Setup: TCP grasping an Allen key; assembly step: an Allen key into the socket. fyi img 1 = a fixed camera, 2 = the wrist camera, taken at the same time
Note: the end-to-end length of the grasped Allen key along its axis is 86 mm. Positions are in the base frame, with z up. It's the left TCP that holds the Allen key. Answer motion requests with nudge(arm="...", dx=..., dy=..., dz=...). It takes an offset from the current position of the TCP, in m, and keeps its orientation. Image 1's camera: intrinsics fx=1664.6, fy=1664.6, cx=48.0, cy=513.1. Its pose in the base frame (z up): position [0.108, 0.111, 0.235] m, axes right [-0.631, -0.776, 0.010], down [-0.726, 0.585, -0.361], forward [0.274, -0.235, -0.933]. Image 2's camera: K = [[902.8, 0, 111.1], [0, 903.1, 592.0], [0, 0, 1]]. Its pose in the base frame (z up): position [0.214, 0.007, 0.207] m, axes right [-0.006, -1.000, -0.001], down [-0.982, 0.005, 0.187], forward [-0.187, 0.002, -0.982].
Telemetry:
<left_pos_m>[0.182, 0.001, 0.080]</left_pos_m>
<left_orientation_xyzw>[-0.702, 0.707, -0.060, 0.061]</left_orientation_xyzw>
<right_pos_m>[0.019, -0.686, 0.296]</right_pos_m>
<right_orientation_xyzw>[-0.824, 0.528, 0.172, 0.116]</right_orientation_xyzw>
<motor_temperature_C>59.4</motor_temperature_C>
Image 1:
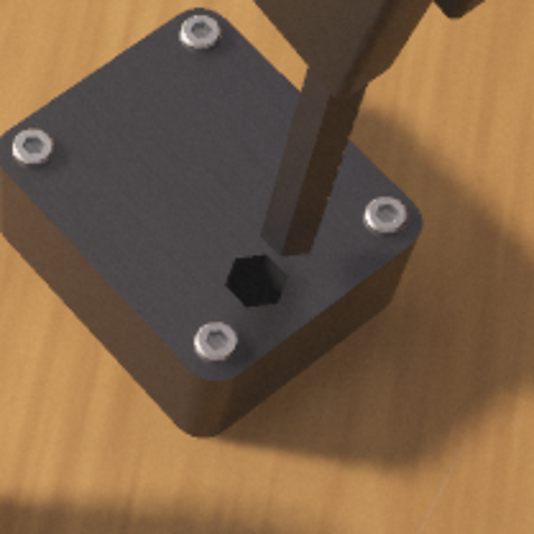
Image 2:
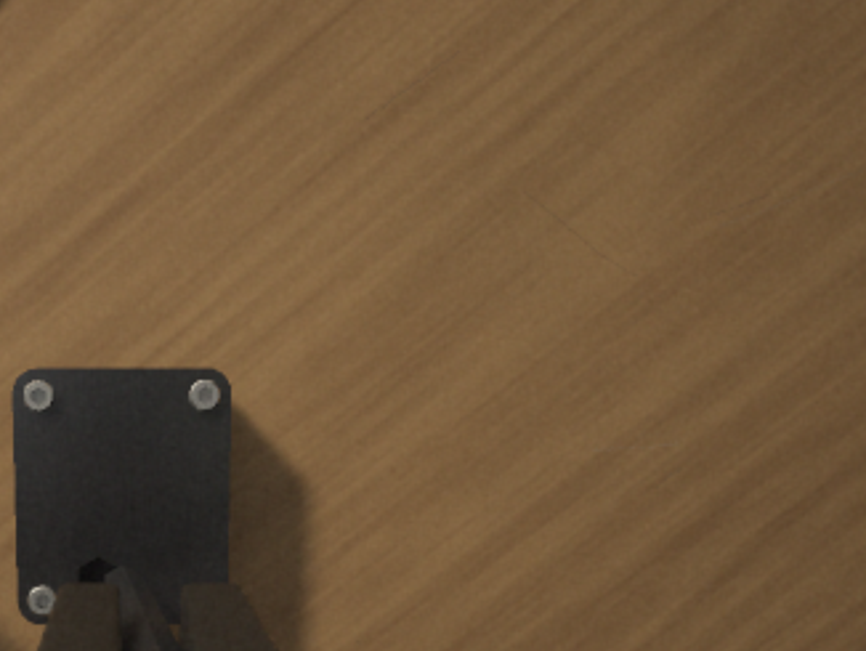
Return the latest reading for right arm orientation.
[-0.824, 0.528, 0.172, 0.116]
